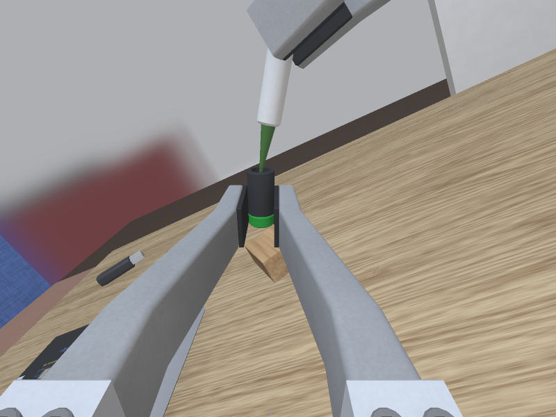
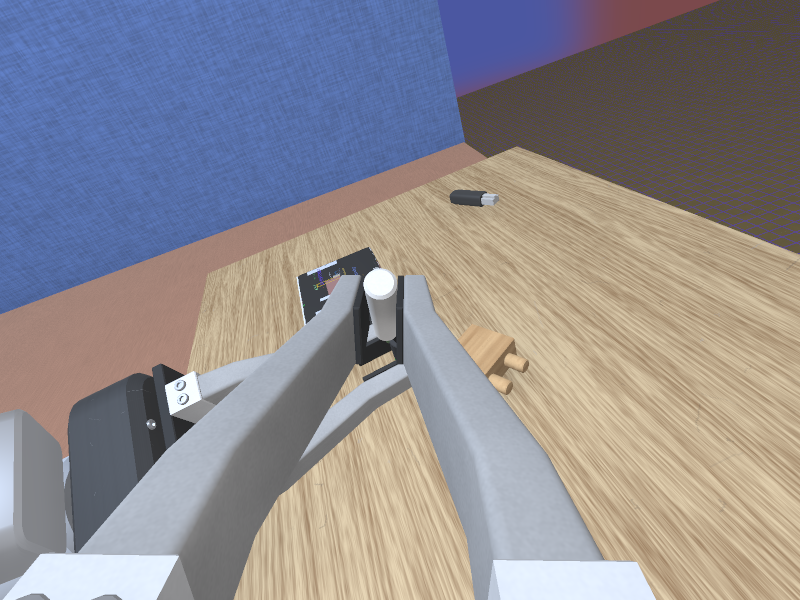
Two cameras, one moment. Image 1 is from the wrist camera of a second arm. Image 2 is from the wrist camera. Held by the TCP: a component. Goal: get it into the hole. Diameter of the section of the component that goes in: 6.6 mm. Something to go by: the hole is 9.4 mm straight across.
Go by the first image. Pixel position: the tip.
(260, 171)

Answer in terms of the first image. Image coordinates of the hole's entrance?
(260, 169)

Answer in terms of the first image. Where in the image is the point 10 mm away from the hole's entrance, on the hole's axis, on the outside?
(260, 149)

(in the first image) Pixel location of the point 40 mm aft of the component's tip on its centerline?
(275, 80)

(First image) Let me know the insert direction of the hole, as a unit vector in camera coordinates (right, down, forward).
[0.00, 0.92, 0.40]

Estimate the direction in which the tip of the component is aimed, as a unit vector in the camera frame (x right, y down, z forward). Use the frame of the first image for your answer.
[-0.18, 0.91, 0.37]

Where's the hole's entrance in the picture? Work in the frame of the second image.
(401, 335)

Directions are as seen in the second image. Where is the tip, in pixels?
(388, 341)

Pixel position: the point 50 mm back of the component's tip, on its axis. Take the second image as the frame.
(383, 308)

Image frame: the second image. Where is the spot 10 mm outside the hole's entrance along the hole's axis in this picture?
(399, 326)

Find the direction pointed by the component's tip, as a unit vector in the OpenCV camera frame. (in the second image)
[0.01, 0.34, 0.94]

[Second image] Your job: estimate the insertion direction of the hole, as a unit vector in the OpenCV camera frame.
[0.11, 0.47, 0.87]

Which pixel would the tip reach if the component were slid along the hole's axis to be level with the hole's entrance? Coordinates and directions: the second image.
(388, 342)

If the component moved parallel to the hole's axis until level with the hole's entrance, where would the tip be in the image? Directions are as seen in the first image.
(260, 174)

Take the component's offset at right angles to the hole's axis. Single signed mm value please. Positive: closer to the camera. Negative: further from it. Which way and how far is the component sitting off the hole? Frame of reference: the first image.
7.5

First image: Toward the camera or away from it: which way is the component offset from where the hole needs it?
Toward

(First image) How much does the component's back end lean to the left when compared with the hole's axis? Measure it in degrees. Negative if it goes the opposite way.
-10.4

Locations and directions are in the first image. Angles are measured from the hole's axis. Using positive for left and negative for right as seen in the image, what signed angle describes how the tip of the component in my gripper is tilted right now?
10.4°

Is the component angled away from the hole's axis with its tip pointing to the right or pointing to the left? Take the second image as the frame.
Left

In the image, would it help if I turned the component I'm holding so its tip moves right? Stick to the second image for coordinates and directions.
Yes
